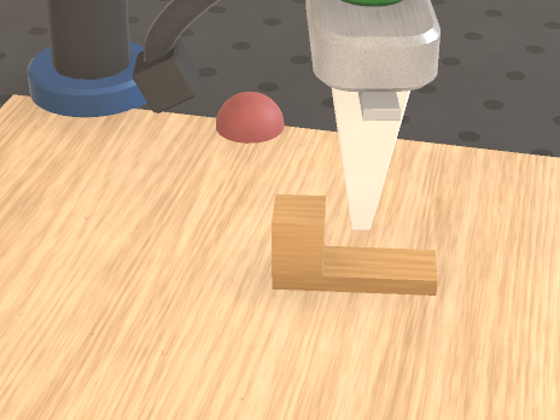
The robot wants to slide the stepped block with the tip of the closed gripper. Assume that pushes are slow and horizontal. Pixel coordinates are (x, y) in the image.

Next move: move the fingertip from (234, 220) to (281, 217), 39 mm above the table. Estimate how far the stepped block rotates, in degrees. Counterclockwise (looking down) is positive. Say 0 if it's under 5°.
0
